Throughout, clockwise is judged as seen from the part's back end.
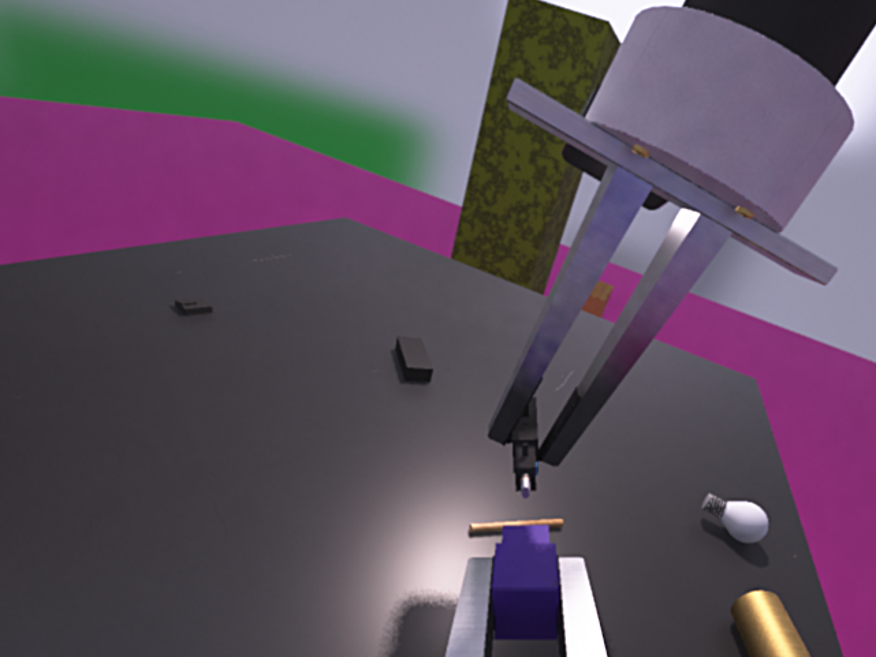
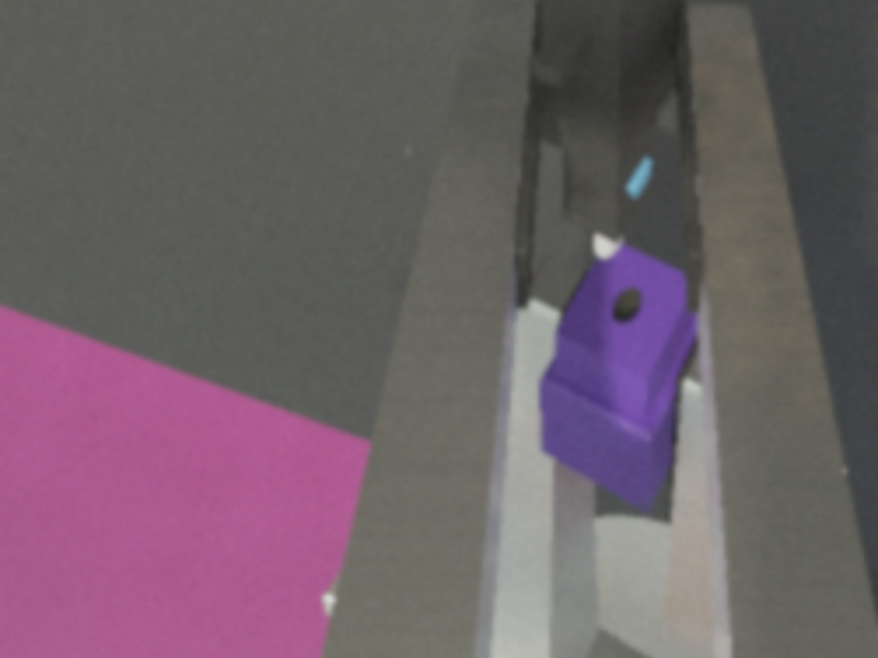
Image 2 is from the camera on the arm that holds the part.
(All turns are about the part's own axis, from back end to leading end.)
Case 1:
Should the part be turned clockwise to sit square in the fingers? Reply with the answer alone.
no
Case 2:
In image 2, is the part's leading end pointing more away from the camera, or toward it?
away
